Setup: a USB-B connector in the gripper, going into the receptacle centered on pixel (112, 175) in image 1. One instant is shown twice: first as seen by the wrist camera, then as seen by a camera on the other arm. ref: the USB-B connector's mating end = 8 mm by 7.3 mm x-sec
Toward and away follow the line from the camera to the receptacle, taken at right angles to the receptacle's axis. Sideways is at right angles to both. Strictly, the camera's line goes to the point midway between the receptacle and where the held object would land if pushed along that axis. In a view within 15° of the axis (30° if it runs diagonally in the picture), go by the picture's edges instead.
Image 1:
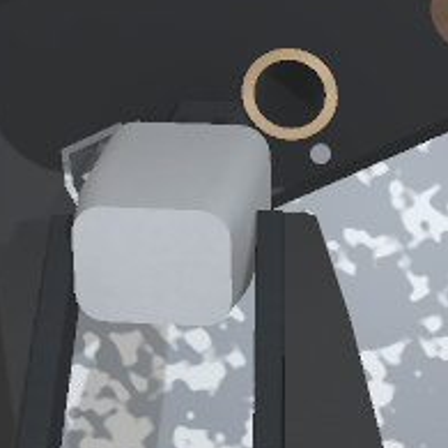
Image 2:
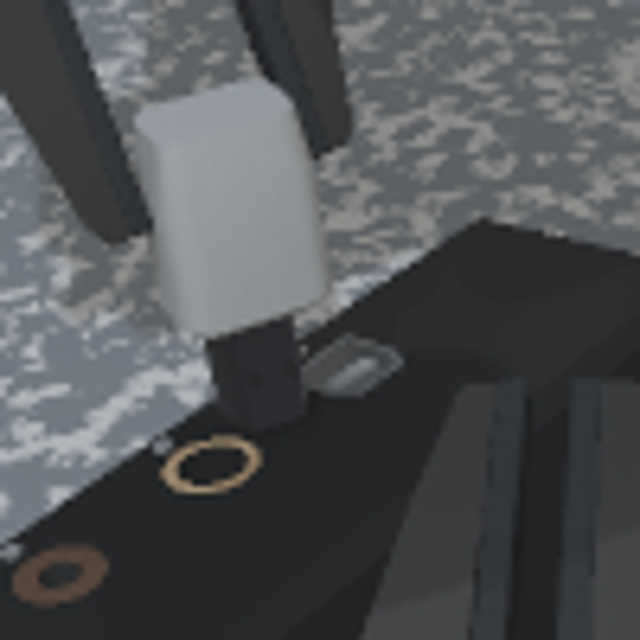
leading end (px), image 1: (211, 135)
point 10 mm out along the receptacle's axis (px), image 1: (91, 213)
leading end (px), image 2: (268, 409)
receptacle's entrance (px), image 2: (348, 367)
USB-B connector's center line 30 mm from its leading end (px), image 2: (214, 124)
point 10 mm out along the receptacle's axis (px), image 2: (333, 279)
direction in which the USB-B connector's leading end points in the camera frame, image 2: [0.08, 0.87, 0.48]
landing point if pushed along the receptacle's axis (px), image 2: (270, 421)
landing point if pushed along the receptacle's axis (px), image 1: (214, 131)
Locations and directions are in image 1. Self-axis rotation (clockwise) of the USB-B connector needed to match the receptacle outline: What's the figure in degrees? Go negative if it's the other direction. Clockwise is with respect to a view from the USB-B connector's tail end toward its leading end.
-27
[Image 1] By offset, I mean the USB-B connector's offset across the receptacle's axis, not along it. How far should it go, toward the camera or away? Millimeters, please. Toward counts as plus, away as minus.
-9.2 mm
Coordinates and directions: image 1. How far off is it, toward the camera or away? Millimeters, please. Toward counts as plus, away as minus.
+9.2 mm
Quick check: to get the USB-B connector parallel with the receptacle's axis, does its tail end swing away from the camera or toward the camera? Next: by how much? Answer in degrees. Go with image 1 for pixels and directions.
0 degrees
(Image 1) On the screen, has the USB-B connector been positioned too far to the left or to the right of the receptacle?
It has been positioned too far to the right.
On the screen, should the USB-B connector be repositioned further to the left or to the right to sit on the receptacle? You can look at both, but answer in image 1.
It should be repositioned further to the left.
